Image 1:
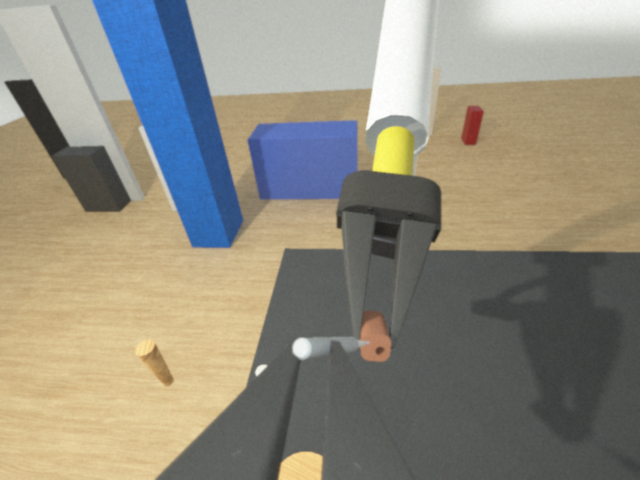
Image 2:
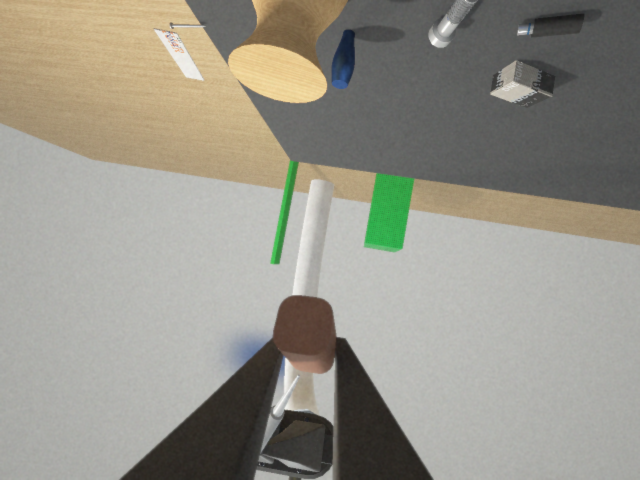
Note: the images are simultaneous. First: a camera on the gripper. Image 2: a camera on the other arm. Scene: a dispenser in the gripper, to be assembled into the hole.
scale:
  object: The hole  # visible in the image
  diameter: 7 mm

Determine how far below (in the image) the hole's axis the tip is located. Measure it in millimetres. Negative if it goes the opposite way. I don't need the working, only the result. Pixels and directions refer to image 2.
11.7
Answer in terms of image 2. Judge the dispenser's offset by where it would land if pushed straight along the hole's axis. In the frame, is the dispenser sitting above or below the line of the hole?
Below
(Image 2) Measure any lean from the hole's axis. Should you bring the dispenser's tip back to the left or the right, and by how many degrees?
The left, 25°
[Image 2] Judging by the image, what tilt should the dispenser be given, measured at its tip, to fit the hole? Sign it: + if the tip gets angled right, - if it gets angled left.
-25°
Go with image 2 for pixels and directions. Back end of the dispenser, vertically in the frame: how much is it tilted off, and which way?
21°, down
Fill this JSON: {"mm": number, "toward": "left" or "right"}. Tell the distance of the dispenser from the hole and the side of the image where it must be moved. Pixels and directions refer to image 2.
{"mm": 11.9, "toward": "right"}
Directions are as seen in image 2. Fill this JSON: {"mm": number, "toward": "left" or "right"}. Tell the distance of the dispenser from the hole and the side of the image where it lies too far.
{"mm": 11.9, "toward": "left"}
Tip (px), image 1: (369,342)
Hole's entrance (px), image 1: (380,351)
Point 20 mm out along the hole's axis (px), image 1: (383,367)
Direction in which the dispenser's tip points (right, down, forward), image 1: [0.39, 0.25, 0.88]
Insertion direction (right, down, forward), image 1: [0.07, -0.22, 0.97]
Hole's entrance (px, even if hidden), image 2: (321,344)
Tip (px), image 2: (299,375)
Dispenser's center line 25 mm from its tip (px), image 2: (284,400)
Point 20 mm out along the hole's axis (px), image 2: (324,353)
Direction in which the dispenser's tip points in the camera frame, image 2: [0.35, -0.76, -0.55]
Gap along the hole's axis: 13.0 mm
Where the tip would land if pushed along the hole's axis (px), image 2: (295,371)
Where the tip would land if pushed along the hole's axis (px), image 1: (367,333)
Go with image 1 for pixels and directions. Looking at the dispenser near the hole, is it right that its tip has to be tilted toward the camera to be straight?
Yes
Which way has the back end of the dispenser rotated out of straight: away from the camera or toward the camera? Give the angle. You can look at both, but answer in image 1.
Toward the camera, 31°
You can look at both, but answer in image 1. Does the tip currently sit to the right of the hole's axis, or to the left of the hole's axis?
Left
